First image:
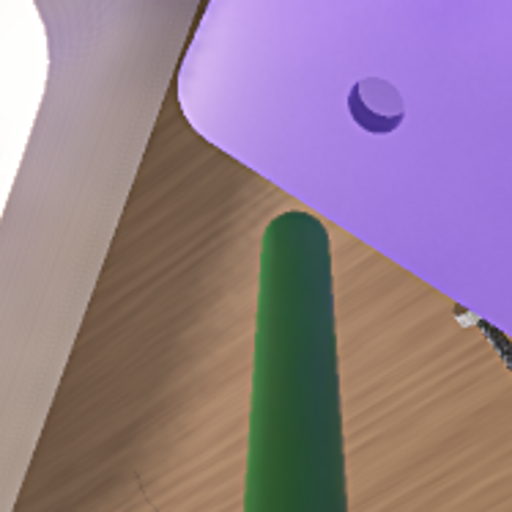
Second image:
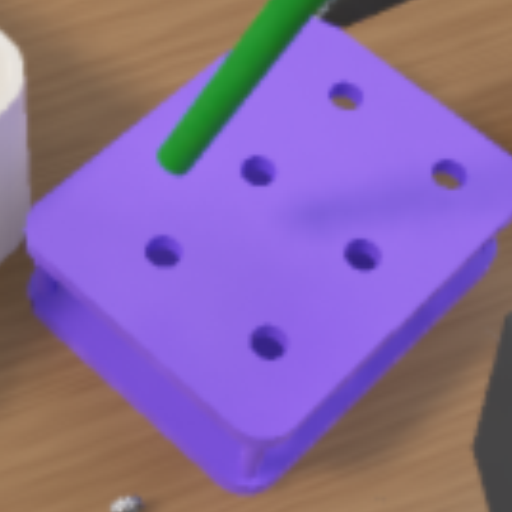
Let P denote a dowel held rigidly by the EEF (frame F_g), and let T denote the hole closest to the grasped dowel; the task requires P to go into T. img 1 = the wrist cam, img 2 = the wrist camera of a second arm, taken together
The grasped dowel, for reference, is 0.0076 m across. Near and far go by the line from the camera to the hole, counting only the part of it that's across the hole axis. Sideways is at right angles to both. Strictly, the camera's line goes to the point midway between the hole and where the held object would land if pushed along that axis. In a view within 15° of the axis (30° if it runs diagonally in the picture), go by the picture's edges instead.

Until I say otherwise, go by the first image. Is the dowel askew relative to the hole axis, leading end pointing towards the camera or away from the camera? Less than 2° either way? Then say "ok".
Away
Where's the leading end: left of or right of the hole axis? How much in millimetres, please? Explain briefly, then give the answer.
Leading end at [295, 245], hole at [375, 105]
Gap along the axis ≈ 35.4 mm
Pushed straight in, it lands at [375, 104]
Its miss has a component of 0.7 px left
Scale that way ≈ 7.25 px/mm
Offset = 0.7 / 7.25 = 0.1 mm
Final answer: 0.1 mm left
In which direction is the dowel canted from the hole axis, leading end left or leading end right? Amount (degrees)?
13° left
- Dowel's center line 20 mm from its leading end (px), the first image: [295, 351]
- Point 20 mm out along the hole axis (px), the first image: [335, 176]
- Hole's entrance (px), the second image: [163, 251]
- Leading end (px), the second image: [174, 159]
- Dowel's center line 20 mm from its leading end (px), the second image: [218, 102]
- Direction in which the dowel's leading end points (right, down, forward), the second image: [-0.38, 0.46, 0.80]
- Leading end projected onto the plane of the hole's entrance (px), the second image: [163, 251]
